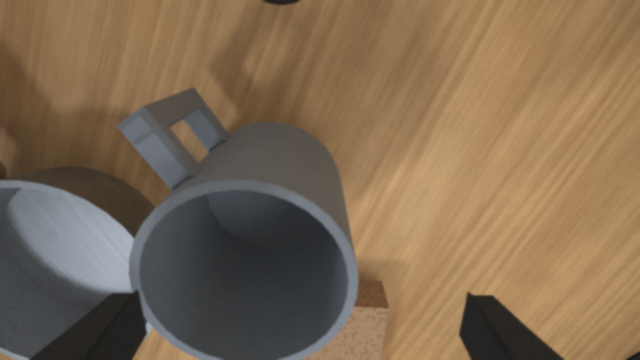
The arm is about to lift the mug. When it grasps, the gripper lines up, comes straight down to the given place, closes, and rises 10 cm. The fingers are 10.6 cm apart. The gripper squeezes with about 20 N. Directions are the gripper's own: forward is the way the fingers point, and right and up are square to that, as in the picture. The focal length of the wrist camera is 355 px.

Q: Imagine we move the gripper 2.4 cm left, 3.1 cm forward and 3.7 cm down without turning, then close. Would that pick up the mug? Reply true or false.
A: false

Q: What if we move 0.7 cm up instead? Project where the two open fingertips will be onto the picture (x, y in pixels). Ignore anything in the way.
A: (140, 295) and (465, 297)

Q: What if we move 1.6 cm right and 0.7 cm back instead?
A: (184, 329) and (521, 330)
